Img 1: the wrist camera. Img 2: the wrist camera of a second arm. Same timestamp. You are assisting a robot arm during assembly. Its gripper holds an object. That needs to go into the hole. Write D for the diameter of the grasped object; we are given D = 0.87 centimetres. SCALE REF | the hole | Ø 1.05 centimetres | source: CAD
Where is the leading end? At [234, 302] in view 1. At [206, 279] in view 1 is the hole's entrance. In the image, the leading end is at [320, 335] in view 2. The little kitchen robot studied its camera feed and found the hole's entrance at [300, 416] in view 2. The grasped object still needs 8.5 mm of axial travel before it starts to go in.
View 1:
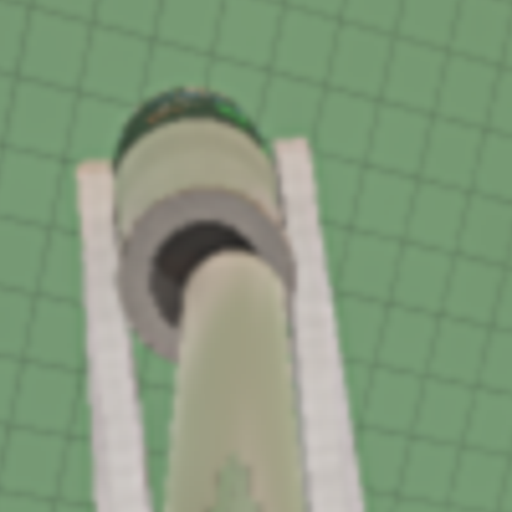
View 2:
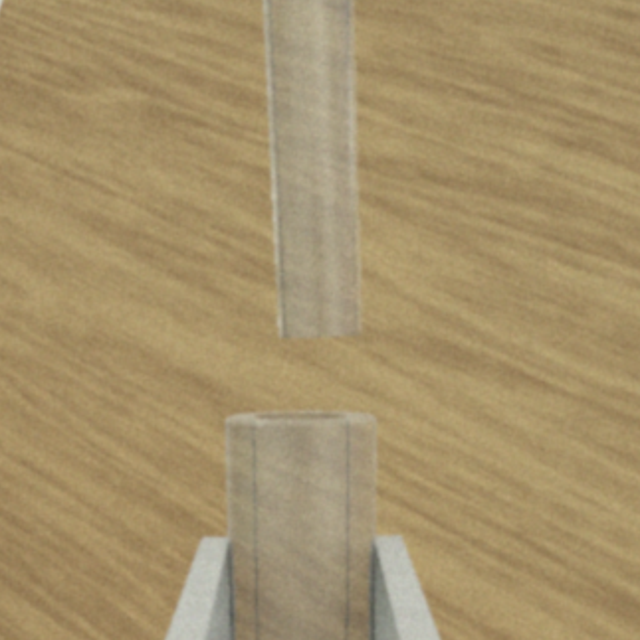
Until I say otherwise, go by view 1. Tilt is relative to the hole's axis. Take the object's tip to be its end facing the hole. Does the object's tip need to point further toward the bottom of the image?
Yes
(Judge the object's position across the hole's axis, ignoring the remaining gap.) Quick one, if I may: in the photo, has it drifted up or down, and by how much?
Down, 1 mm
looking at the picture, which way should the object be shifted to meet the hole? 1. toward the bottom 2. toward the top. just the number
2
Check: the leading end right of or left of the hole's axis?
right
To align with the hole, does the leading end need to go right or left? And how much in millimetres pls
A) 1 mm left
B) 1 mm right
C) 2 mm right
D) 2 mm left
D
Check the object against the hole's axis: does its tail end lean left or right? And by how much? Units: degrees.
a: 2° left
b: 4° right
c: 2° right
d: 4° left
a
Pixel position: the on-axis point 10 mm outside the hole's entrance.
[209, 295]
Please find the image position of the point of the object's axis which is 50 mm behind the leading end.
[234, 445]
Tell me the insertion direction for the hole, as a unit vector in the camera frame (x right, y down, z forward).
[-0.02, -0.33, 0.95]
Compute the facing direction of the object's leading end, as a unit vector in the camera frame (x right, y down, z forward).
[0.01, -0.37, 0.93]
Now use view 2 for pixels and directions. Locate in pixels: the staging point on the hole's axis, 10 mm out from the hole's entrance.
[300, 321]
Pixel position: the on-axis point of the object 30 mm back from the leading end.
[309, 20]
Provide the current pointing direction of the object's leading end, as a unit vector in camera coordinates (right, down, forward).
[0.05, 0.96, 0.27]
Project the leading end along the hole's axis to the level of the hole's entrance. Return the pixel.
[320, 416]
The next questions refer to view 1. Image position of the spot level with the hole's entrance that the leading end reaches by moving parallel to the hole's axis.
[231, 288]
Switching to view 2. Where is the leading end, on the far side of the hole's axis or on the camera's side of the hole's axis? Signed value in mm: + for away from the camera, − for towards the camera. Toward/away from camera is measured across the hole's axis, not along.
-1
